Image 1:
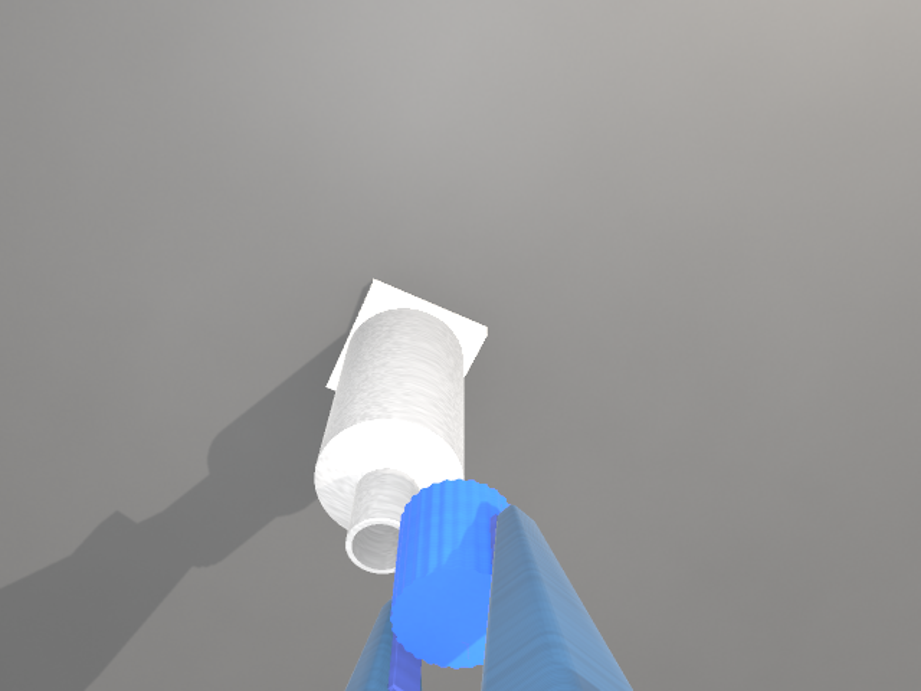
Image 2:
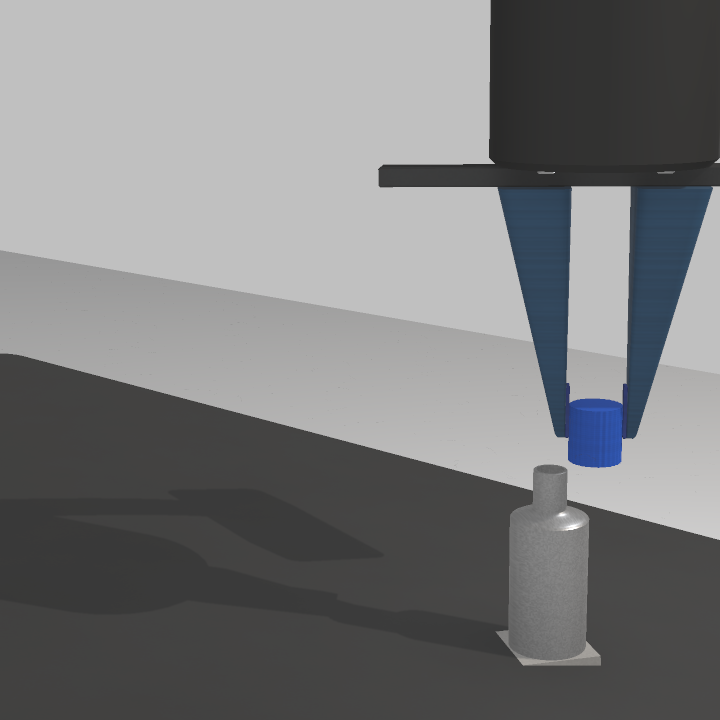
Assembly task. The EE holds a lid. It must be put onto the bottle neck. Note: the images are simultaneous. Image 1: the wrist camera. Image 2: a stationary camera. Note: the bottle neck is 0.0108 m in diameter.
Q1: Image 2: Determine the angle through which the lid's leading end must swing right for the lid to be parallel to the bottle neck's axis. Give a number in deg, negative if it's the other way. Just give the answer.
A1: 0
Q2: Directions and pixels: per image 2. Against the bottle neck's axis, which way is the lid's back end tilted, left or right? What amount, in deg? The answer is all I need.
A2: 0°
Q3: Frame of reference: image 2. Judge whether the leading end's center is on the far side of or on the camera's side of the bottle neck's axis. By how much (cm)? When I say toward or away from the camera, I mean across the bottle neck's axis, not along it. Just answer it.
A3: 0.23 cm to the camera's side
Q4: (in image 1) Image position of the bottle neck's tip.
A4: [380, 547]
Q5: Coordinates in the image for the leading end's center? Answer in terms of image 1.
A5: [458, 526]
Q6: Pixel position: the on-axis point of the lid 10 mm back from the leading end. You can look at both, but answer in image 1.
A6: [457, 575]
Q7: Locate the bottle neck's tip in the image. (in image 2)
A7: [550, 469]
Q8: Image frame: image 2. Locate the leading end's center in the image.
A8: [594, 459]
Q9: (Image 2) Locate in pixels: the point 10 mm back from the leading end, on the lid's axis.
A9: [595, 429]
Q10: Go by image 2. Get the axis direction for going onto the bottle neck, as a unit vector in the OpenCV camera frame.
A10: [0.01, 0.98, 0.22]
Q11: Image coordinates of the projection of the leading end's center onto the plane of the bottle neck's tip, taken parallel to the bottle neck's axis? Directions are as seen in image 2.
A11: [594, 473]
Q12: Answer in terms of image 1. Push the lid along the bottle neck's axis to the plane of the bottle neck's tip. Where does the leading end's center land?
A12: [458, 507]
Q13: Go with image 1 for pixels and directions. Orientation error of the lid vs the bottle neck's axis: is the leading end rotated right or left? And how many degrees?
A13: 0°
